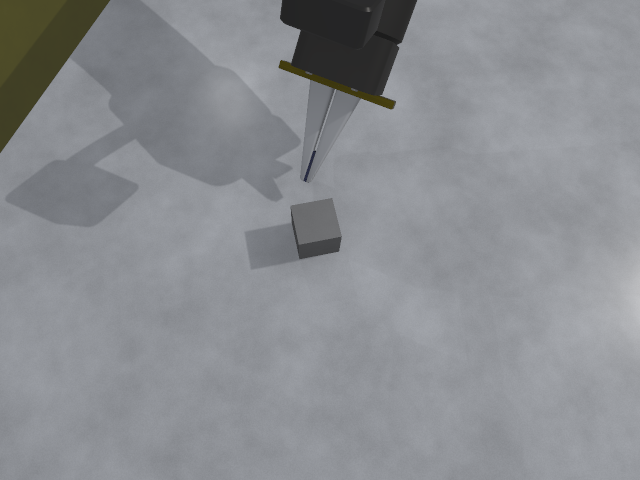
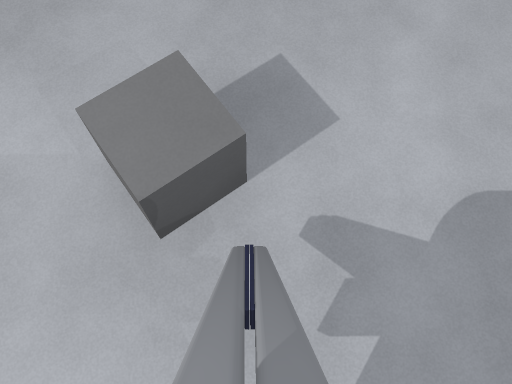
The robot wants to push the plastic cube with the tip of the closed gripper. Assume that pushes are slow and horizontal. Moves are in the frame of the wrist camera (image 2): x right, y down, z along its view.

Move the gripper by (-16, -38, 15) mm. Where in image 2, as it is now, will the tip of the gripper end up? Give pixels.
(194, 113)

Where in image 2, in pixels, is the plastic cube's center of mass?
(169, 148)

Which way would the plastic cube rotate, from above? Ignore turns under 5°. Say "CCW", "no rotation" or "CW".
CCW
